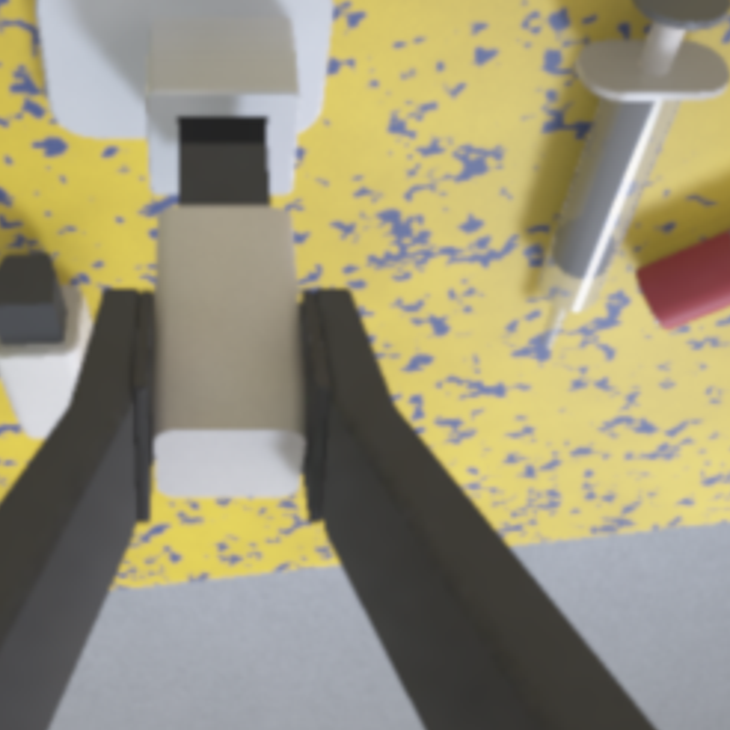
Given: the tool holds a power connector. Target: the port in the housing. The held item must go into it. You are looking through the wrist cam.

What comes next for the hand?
It's lined up and straight, so guide it straight in.
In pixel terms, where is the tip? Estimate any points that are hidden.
(222, 173)
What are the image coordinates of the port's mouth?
(222, 147)
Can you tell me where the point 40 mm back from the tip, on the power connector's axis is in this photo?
(227, 398)
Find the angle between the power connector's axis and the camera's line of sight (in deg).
47 degrees
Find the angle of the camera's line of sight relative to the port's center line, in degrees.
46 degrees
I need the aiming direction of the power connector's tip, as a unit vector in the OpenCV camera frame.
[0.00, -0.73, 0.68]
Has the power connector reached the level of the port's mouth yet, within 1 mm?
No
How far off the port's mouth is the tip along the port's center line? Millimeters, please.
6 mm
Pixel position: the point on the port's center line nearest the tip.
(222, 173)
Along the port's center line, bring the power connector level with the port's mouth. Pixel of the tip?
(222, 147)
